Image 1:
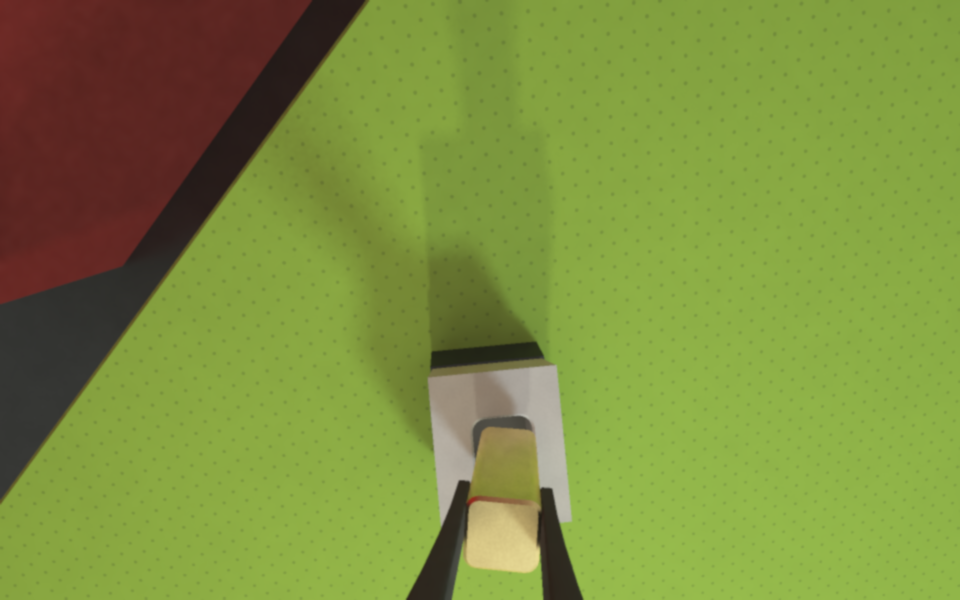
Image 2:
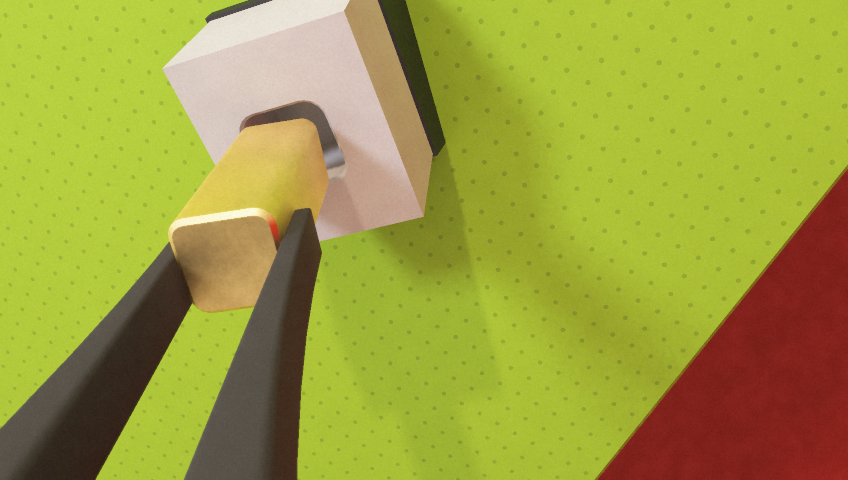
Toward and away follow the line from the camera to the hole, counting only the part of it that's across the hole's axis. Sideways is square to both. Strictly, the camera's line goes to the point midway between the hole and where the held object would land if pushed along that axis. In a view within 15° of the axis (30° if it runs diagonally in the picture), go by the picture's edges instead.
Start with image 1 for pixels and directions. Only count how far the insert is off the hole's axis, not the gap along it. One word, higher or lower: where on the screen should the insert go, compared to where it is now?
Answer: higher
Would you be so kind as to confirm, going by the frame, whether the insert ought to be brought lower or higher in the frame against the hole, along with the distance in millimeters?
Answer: Higher, 0.8 mm
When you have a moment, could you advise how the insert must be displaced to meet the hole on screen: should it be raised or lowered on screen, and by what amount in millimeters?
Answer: Raised, 0.8 mm
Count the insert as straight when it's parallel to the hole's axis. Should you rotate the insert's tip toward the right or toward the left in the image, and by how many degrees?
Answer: Toward the left, 6°
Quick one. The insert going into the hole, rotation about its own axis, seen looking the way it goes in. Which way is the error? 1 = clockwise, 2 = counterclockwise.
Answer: 1
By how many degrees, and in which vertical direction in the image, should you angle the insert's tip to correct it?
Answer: 8° down
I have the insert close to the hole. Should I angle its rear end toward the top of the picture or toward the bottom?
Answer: Top
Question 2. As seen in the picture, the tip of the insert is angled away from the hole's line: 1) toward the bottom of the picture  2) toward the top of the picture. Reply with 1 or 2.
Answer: 2
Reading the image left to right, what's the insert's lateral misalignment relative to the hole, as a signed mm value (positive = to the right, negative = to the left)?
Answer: +0.7 mm
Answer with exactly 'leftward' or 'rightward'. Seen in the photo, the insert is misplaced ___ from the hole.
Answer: rightward
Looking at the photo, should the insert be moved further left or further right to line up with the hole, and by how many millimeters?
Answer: Further left, 0.7 mm
